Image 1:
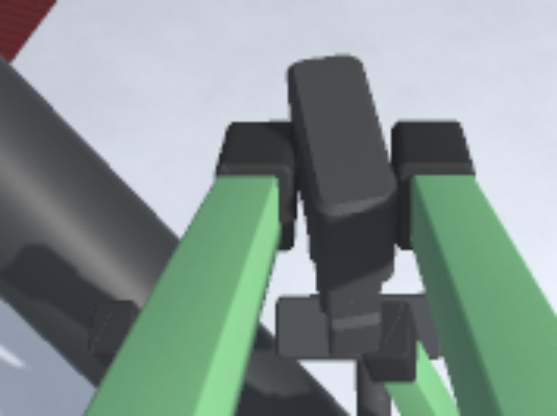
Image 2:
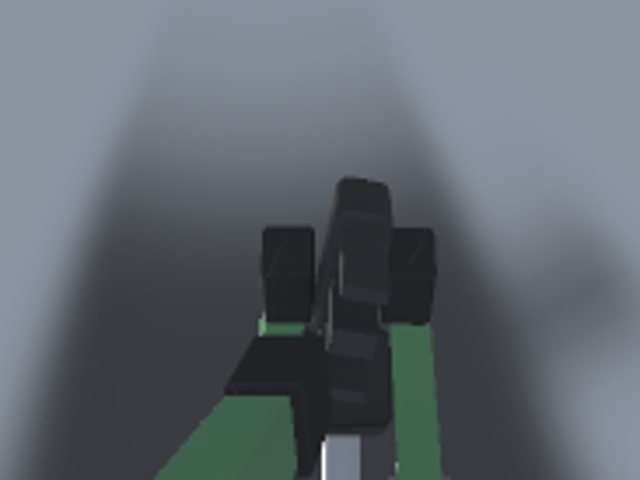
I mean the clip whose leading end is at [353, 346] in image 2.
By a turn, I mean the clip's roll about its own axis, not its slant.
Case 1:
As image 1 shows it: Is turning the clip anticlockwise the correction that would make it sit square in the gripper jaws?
no

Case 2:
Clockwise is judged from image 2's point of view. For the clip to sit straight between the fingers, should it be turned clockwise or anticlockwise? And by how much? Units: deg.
10 deg anticlockwise

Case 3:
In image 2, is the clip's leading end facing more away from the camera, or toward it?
toward
